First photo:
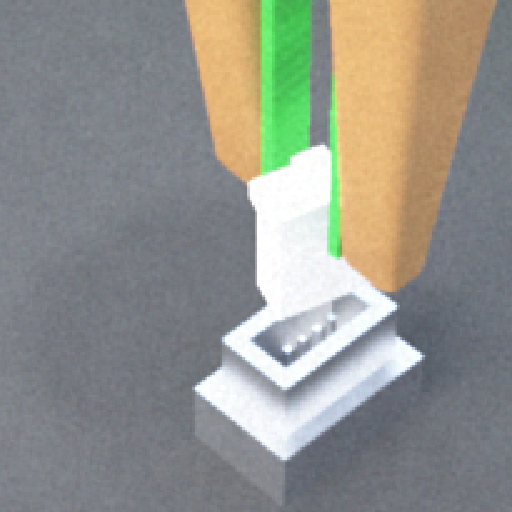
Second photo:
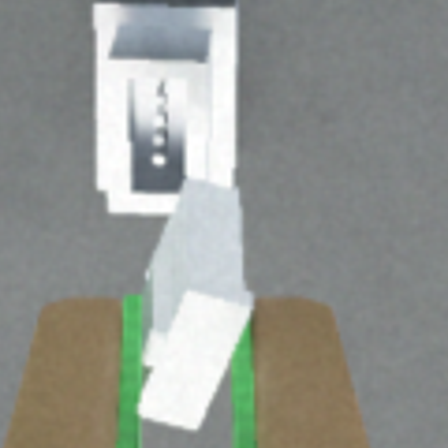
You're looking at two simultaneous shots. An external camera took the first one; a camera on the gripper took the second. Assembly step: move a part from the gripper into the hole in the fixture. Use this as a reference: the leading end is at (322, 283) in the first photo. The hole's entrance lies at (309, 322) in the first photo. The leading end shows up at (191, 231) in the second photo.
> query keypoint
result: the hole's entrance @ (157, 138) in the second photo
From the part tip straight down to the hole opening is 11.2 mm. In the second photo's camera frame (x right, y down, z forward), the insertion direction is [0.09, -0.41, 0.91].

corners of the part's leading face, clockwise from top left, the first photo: (258, 286), (364, 245), (385, 280), (279, 322)
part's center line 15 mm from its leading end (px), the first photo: (324, 188)
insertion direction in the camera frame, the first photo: [0.11, 0.63, 0.77]
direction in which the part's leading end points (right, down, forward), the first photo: [0.13, 0.53, 0.84]
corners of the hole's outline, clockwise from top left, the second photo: (127, 78), (186, 80), (186, 197), (128, 194)
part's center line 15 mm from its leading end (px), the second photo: (191, 348)
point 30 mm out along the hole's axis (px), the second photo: (114, 328)
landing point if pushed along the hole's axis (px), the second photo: (201, 167)
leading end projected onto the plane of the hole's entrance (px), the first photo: (319, 360)
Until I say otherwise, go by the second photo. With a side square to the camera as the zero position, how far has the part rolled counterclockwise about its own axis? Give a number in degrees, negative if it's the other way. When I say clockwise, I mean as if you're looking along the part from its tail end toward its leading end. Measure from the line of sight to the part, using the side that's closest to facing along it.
-19.3
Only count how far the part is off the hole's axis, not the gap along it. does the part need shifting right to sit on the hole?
no
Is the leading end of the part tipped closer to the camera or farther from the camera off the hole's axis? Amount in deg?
closer, 4.5 deg
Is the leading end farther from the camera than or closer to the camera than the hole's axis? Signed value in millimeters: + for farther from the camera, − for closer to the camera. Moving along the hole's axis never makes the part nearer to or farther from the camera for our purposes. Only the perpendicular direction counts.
+2.0
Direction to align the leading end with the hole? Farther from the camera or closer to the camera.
closer
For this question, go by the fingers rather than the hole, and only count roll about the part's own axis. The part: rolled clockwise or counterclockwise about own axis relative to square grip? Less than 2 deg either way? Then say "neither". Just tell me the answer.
clockwise
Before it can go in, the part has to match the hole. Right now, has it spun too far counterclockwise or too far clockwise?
clockwise
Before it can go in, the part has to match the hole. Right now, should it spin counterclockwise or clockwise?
counterclockwise
